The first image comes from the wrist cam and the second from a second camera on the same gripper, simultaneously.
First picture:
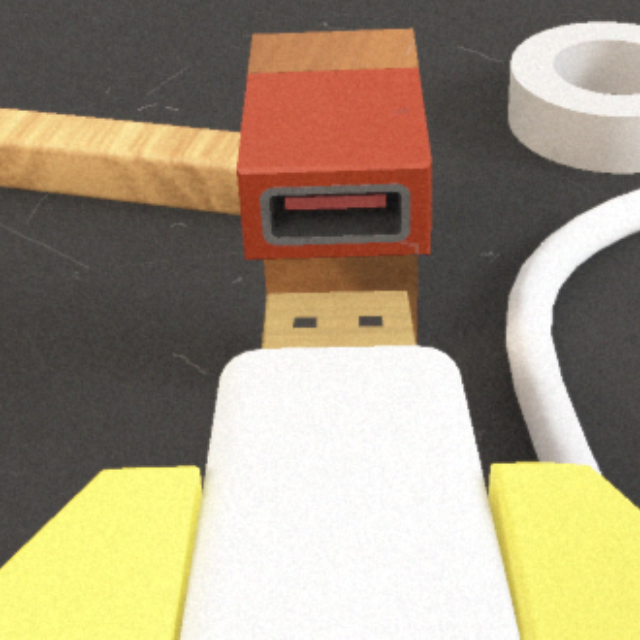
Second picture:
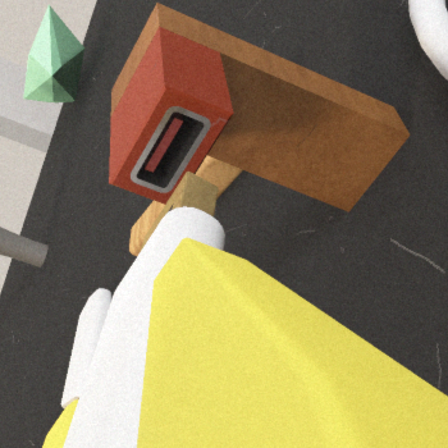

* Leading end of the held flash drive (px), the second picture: (180, 212)
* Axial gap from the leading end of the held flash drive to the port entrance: 13.7 mm
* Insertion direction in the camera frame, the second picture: [0.01, -0.55, 0.84]
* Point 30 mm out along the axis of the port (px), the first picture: (338, 447)
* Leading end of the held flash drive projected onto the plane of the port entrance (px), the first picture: (336, 222)
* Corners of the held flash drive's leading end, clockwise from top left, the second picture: (187, 169), (219, 186), (173, 253), (144, 237)
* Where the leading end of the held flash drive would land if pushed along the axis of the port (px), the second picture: (174, 153)
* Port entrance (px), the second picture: (169, 151)
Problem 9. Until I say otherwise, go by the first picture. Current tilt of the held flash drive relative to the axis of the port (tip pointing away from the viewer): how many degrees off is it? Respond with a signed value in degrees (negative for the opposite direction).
+13
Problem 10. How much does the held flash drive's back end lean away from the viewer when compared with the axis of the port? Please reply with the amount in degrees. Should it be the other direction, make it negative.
-13
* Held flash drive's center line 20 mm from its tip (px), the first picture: (341, 446)
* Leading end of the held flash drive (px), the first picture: (337, 314)
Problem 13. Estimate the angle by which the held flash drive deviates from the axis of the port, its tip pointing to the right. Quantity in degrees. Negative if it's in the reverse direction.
-1
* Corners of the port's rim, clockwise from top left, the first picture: (268, 195), (401, 191), (401, 234), (272, 238)
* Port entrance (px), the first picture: (335, 215)
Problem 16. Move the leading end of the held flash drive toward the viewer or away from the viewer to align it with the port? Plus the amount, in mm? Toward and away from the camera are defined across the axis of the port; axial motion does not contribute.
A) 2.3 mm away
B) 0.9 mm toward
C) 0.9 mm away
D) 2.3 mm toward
B
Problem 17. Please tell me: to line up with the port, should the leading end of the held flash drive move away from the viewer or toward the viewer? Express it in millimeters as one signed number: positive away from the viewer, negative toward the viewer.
-0.9
